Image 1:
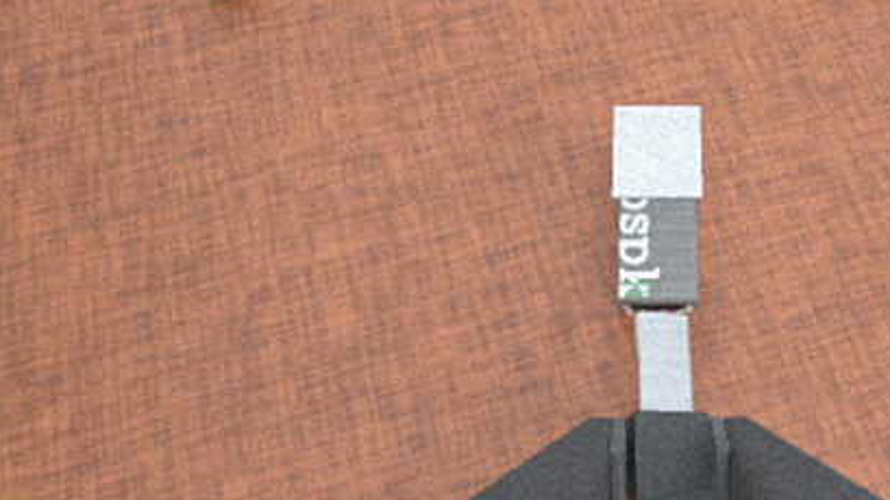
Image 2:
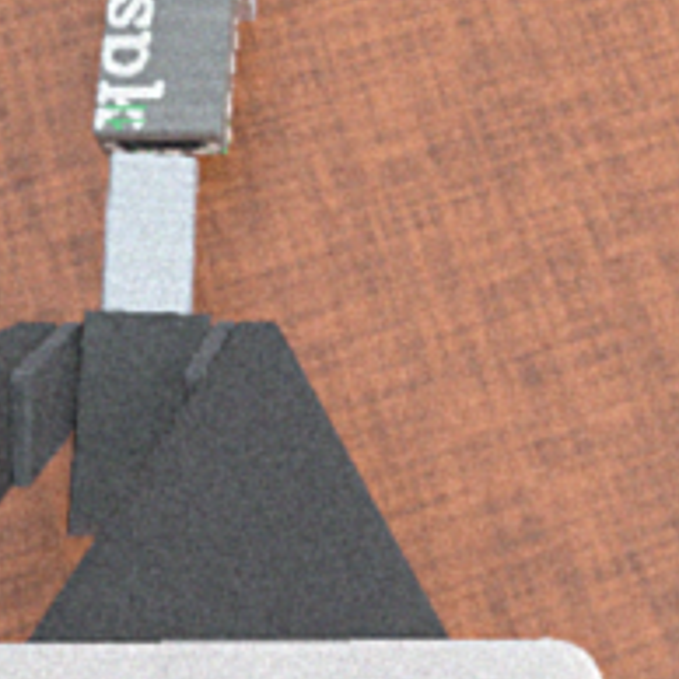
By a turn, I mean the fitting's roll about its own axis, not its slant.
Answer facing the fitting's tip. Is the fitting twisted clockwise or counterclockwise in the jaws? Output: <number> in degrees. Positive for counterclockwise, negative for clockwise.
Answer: 15
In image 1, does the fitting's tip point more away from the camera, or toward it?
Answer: away
